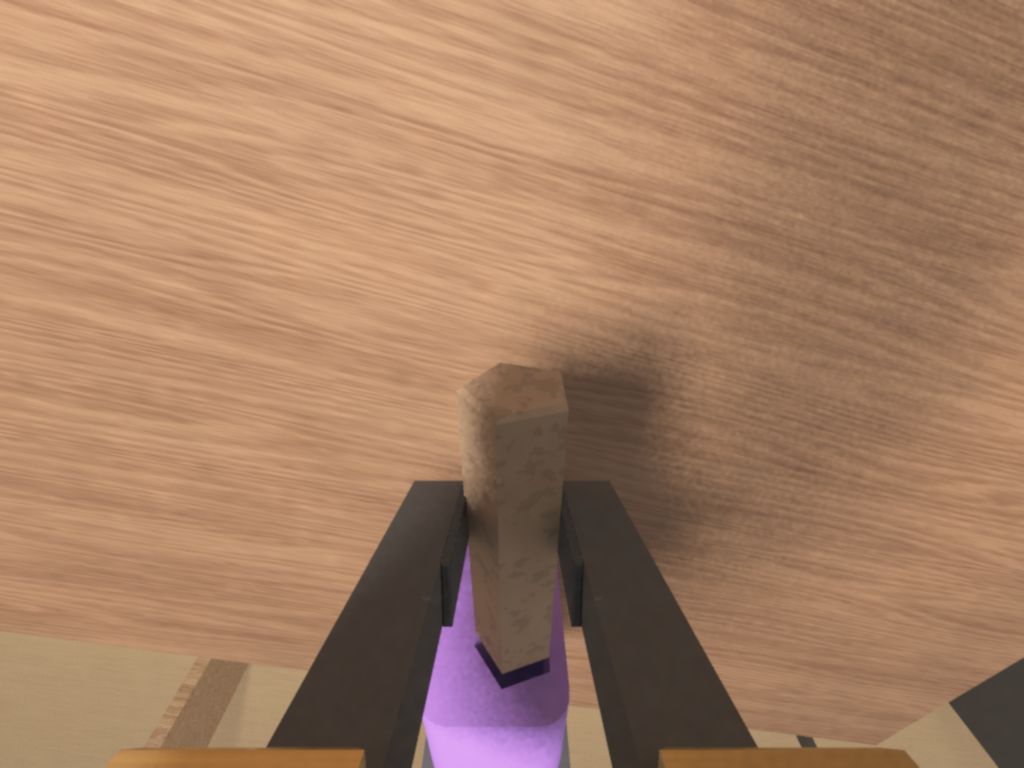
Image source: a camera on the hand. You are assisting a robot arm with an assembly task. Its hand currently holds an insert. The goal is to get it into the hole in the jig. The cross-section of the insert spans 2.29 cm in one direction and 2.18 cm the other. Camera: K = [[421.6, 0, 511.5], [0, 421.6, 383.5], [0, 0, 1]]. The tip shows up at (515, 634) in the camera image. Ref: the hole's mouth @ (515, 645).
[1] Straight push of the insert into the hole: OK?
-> Yes. It's lined up and straight, so guide it straight in.
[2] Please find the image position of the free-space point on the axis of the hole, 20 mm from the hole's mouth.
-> (515, 607)
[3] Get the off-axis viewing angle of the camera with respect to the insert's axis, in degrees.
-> 29°
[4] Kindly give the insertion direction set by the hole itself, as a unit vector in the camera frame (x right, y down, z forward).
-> [0.00, 0.86, 0.51]
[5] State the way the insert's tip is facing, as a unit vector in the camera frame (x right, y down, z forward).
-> [0.00, 0.86, 0.51]
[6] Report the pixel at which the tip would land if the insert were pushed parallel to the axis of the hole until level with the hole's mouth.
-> (515, 645)
